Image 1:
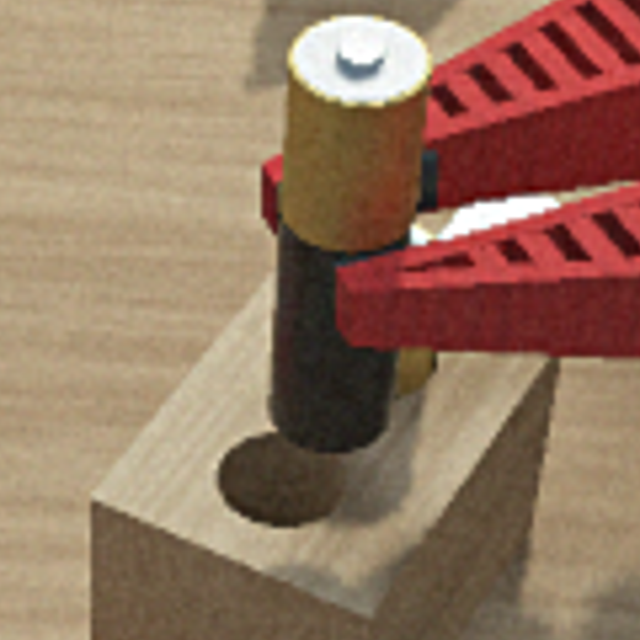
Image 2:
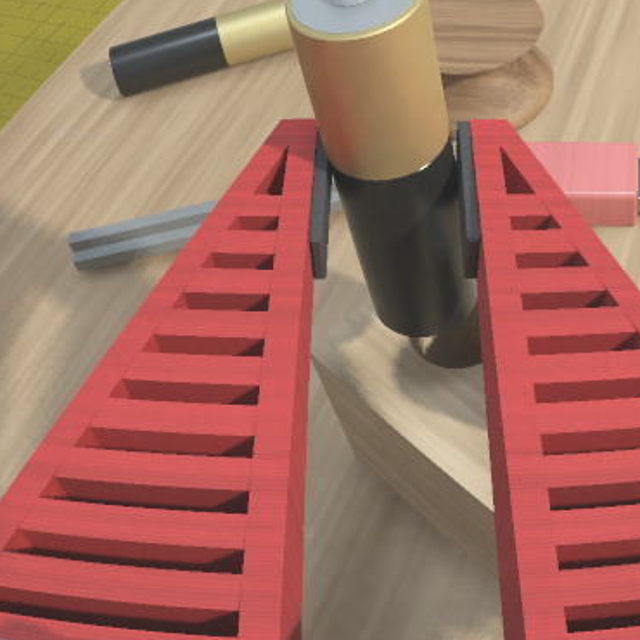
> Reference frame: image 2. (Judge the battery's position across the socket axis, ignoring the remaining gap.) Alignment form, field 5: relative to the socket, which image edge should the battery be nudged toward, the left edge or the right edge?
Right edge

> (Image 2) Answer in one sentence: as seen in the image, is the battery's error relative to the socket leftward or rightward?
Its error is leftward.

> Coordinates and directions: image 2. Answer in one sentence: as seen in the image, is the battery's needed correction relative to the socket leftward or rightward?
Its needed correction is rightward.

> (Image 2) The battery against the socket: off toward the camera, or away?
toward the camera

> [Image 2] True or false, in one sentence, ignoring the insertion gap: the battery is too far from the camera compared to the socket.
False, it is not too far from the camera.
